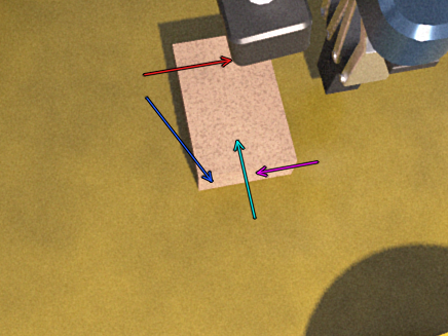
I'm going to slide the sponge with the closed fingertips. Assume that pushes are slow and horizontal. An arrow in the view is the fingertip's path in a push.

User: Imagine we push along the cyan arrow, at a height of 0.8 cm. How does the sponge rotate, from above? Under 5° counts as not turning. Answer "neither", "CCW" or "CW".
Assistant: neither
